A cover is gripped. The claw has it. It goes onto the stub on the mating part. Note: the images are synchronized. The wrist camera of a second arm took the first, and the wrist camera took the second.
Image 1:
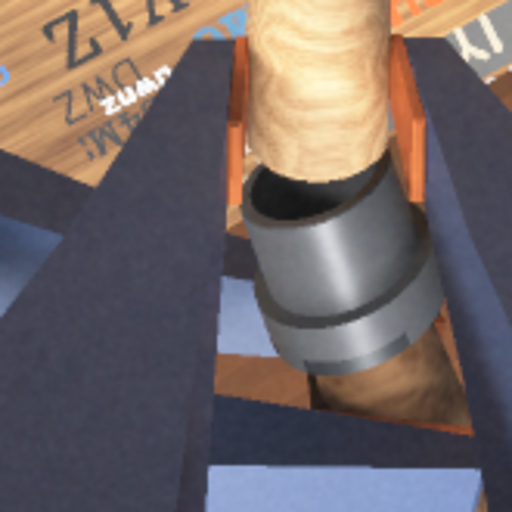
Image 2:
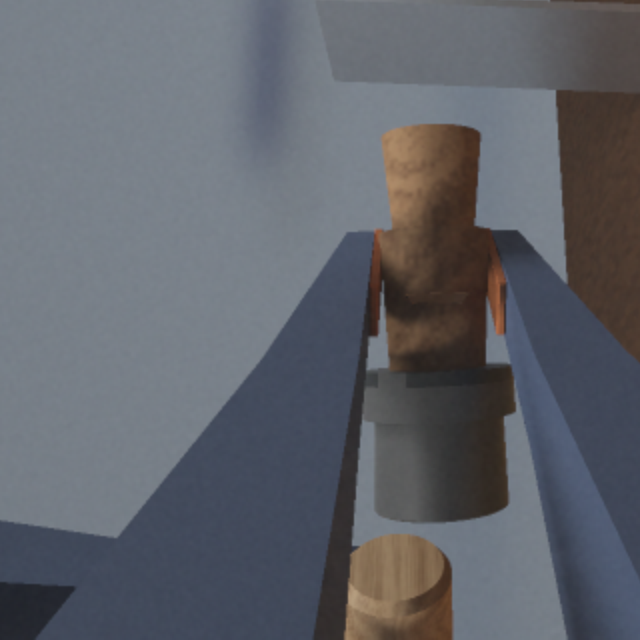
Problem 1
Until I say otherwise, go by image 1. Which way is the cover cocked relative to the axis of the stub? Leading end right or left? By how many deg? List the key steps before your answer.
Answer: Leading end at (314, 174)
50 mm back along its center line: (392, 398)
If it were straight, that would be at (310, 413)
The difference has a component of 82.0 px right
At about 5.15 px/mm, that's 82.0 / 5.15 = 15.9 mm
Its tail end leans asin(15.9 / 50) = 19° that way, so its leading end points left
Final answer: left, 19°
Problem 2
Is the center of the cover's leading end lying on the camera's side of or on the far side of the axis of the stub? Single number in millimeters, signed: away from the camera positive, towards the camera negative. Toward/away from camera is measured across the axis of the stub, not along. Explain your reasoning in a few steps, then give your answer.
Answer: Image 1: leading end at (314, 174), stub at (316, 146)
Image 2: leading end at (441, 505), stub at (395, 565)
Let g be the gap along the axis, d the offset away from image 1's camera, and s the offset to the right in image 1
s ≈ -0.5 mm
In image 1 it looks 4.8 mm out along the axis: 0.86 g - 0.5 d = 4.8
In image 2 it looks 10.2 mm across the axis (right is positive): 1.0 d - 0.1 s = 10.2
Solving: g = 11.5 mm, d = 10.1 mm
Final answer: 10.1
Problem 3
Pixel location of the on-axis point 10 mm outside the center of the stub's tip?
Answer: (316, 199)
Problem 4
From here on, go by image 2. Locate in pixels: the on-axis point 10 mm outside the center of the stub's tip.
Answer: (395, 516)
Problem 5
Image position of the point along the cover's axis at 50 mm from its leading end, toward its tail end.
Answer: (435, 267)
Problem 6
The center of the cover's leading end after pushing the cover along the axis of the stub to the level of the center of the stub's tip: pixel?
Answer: (442, 560)
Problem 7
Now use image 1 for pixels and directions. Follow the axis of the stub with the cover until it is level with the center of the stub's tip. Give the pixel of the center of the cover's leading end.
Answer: (314, 116)
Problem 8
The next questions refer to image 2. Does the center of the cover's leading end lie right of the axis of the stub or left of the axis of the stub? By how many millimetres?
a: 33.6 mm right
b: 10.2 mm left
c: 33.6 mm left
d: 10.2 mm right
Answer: d
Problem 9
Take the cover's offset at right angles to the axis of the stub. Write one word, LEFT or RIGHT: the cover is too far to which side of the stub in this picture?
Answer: RIGHT
